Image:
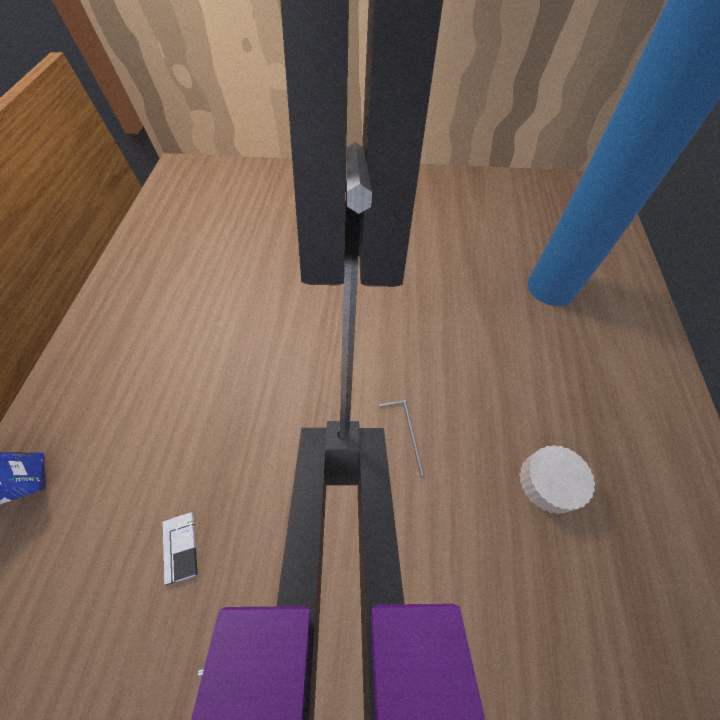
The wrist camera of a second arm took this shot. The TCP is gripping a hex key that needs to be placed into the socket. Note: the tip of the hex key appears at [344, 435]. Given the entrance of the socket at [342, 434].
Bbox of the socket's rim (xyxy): [337, 429, 348, 439]
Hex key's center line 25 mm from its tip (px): [346, 380]
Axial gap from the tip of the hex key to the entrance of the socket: 0.07 cm
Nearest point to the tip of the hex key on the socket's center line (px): [342, 433]
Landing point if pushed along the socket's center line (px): [344, 436]
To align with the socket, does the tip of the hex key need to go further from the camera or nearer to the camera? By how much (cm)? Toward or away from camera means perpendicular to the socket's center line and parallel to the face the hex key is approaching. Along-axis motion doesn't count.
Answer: 0.09 cm further
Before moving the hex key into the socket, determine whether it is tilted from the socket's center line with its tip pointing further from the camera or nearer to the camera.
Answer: Nearer
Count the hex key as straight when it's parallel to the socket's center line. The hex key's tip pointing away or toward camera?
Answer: toward
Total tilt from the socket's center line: 4°
